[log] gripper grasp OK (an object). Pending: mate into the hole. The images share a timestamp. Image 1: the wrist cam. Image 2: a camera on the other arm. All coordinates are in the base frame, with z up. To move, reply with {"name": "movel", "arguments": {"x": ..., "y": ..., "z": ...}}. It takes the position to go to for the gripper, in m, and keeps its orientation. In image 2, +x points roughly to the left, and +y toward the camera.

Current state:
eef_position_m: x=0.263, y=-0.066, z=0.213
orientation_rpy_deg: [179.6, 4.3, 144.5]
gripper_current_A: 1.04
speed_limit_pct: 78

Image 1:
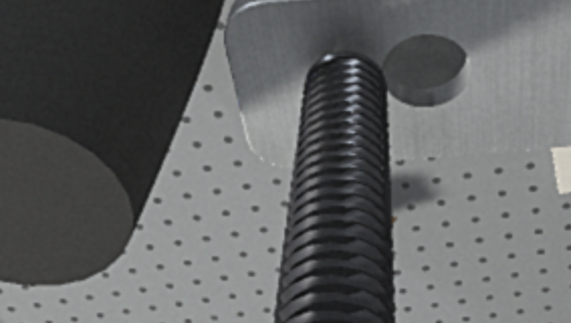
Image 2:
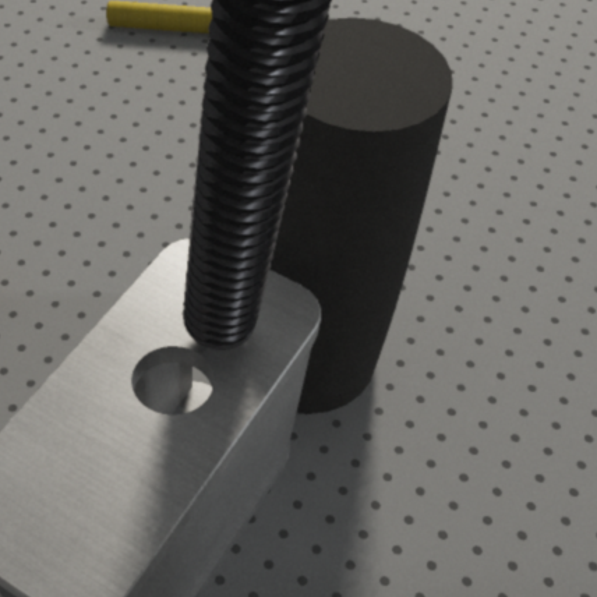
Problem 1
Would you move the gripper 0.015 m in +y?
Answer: {"name": "movel", "arguments": {"x": 0.263, "y": -0.051, "z": 0.213}}
